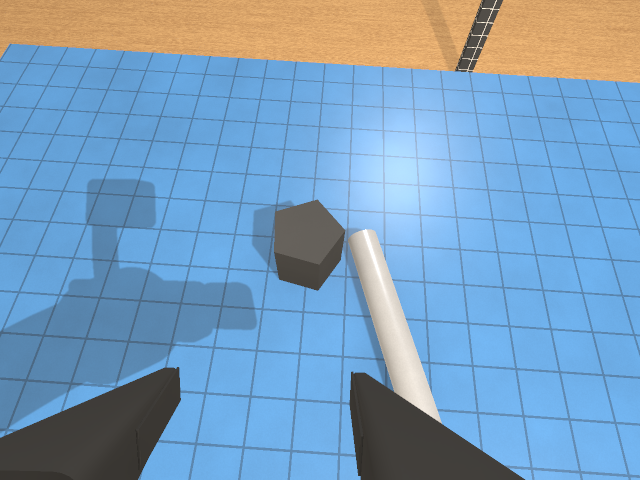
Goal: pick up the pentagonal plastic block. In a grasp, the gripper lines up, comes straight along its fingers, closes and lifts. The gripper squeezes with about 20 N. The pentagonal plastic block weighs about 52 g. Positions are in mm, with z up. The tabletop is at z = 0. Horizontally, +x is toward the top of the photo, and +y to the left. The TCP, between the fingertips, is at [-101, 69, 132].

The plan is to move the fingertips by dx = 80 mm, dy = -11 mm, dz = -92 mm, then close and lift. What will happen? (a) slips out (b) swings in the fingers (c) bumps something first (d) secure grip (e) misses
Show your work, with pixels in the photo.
Open fingertips: [265, 263] and [350, 266]
Their height above the table: 39 mm
Way in: clear.
The fingers overlap it by 4 mm from their tips.
They meet a corner or a slope.
That's too steep for friction to hold.
Answer: a
